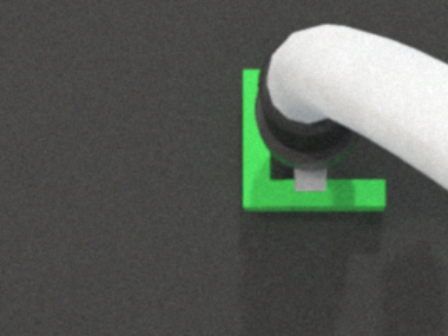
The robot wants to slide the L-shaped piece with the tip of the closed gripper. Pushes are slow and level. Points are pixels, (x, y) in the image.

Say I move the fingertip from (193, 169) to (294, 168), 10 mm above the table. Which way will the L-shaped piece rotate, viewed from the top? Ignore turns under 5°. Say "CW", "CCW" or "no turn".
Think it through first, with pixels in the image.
In the image, it goes mostly right.
The center of mass is at (289, 166).
The push's line passes through the center of mass.
Pushing right, through the center of mass, slides it with almost no turn.
Answer: no turn
